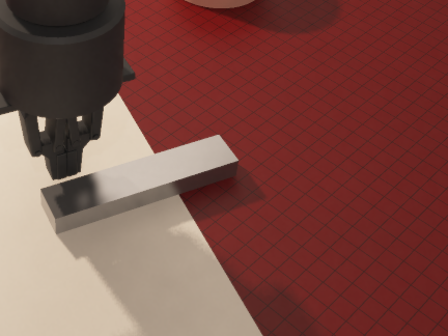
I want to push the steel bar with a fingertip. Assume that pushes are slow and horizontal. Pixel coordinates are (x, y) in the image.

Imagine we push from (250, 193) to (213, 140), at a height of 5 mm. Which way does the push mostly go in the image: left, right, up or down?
up

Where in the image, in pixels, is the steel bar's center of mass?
(141, 182)

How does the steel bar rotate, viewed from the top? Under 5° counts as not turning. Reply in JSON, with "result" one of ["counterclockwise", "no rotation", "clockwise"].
{"result": "counterclockwise"}
